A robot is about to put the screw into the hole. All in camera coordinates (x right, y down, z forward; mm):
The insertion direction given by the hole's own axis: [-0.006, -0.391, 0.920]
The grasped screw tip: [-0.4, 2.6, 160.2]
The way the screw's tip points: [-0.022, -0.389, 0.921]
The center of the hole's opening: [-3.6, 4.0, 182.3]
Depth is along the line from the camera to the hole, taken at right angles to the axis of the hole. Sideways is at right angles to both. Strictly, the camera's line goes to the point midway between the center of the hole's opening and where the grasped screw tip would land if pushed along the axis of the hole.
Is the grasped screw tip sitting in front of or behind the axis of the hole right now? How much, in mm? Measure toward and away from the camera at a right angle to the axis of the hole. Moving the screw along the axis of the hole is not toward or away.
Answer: In front, 10.0 mm
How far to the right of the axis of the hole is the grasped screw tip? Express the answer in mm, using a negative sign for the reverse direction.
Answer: 3.0
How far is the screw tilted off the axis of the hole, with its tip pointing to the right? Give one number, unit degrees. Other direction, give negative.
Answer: -1
